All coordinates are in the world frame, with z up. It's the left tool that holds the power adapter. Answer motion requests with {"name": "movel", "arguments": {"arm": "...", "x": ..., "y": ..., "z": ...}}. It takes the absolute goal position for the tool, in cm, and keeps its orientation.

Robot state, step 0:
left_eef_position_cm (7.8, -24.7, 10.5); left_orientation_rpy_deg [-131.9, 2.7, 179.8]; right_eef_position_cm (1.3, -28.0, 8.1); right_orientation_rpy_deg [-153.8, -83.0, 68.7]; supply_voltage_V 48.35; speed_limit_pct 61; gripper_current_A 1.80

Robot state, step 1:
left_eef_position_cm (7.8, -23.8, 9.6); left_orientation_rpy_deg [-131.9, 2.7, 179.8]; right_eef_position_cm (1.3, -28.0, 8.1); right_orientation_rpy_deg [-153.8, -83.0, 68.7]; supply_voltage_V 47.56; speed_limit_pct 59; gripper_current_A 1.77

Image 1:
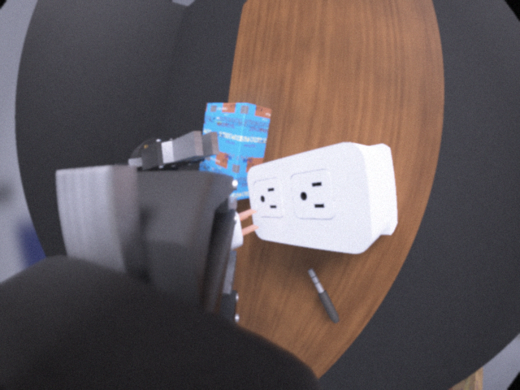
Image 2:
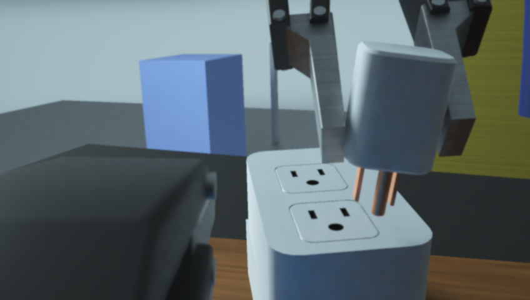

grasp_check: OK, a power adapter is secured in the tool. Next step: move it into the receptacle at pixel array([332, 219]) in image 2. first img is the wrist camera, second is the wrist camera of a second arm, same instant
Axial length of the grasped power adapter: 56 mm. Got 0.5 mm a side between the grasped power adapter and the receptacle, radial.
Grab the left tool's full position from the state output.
(7.8, -23.8, 9.6)
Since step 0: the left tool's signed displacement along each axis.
(0.0, 0.9, -0.9)
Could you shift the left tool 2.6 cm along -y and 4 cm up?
{"name": "movel", "arguments": {"arm": "left", "x": 7.8, "y": -26.4, "z": 13.6}}
